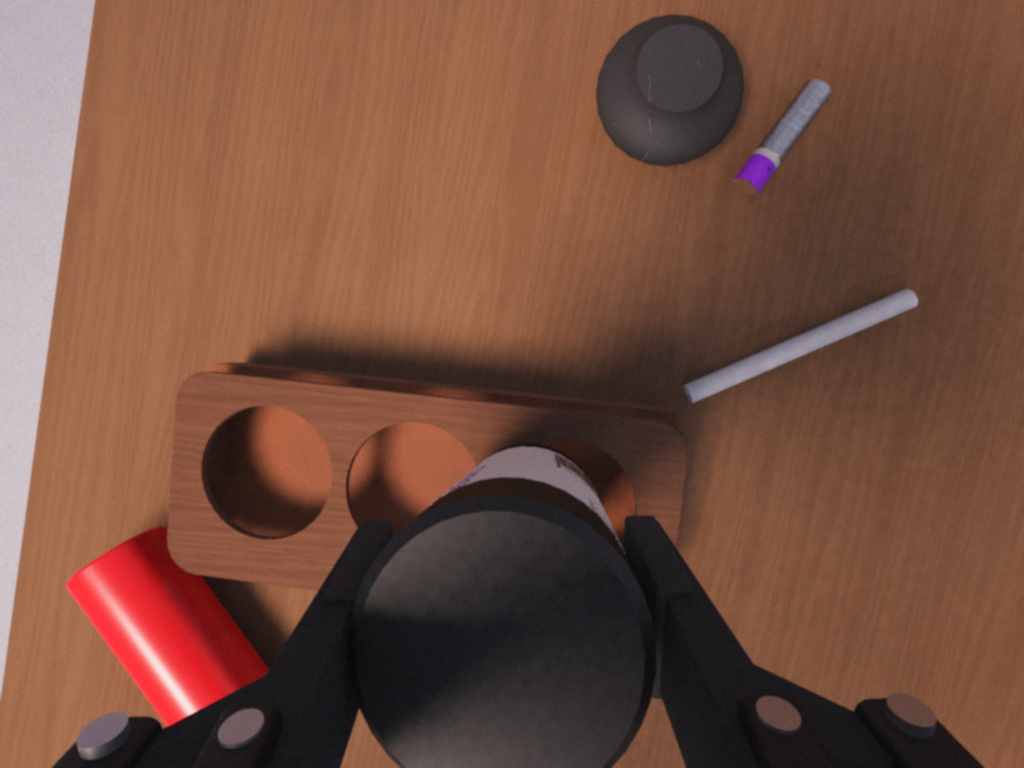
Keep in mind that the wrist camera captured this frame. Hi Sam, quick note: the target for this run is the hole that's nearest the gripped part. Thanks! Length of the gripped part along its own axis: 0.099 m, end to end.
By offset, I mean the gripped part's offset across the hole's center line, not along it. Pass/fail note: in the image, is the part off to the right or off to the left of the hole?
Off to the left

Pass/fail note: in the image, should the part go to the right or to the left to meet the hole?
To the right

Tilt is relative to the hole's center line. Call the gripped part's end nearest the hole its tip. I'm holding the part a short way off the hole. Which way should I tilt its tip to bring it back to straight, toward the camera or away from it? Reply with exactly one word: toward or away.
toward

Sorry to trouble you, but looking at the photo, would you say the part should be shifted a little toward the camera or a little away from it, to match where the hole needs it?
toward

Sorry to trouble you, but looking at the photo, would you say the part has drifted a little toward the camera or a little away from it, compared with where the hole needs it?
away

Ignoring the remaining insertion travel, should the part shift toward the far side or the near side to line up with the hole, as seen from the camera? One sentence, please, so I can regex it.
It should shift toward the near side.
